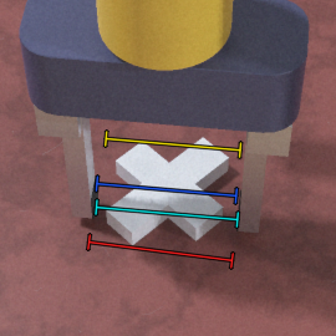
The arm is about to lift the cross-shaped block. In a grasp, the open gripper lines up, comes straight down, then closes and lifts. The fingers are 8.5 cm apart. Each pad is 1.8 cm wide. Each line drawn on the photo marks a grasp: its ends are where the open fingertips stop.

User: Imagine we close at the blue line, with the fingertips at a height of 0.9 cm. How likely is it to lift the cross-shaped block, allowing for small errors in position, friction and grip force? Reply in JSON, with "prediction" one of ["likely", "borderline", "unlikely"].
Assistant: {"prediction": "likely"}
